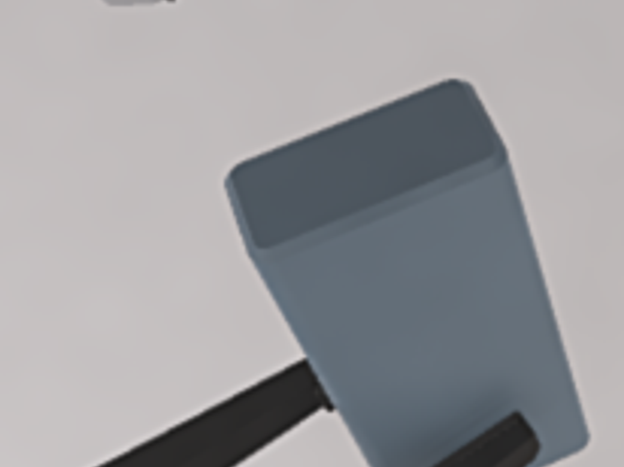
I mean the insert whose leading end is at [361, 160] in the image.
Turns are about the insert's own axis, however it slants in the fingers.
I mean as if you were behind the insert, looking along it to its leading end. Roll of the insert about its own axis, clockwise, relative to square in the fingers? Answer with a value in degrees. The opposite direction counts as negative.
-11
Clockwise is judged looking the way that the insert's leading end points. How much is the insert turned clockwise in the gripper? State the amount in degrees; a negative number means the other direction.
-11
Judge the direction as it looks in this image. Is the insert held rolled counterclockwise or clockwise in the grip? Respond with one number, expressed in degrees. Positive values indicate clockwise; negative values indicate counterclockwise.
11
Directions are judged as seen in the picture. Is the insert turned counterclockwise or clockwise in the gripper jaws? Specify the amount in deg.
Clockwise, 11°
